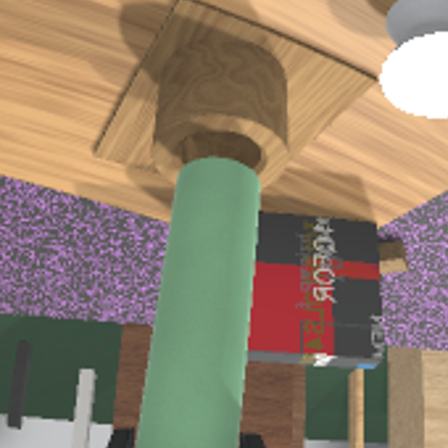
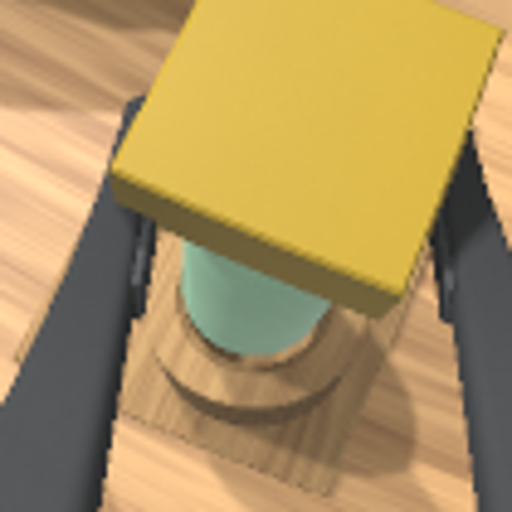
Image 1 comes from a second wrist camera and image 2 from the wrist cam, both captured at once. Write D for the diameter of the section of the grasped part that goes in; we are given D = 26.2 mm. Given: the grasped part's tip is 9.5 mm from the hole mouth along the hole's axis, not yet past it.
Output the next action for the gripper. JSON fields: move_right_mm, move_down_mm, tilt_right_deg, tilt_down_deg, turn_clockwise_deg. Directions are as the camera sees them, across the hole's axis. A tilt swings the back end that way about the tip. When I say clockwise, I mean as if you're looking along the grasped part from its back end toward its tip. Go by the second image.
{"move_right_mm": 0.1, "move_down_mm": -0.1, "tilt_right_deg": -3, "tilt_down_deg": -3, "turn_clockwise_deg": 0}
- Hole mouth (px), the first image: [219, 159]
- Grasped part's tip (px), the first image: [218, 183]
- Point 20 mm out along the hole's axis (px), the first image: [216, 212]
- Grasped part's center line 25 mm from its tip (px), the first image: [210, 251]
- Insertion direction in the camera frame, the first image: [0.07, -0.95, 0.29]
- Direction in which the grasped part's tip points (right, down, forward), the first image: [0.12, -0.93, 0.34]
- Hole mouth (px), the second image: [255, 297]
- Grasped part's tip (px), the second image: [254, 287]
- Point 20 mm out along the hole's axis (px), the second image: [255, 273]
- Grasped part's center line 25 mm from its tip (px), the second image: [263, 261]
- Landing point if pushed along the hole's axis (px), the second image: [254, 298]
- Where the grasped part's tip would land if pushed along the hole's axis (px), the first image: [220, 159]
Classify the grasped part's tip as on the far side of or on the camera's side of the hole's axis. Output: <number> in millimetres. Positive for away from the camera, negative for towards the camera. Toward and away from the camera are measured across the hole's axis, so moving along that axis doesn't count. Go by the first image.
-0.1
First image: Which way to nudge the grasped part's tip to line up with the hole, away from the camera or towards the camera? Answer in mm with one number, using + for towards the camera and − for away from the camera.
-0.1
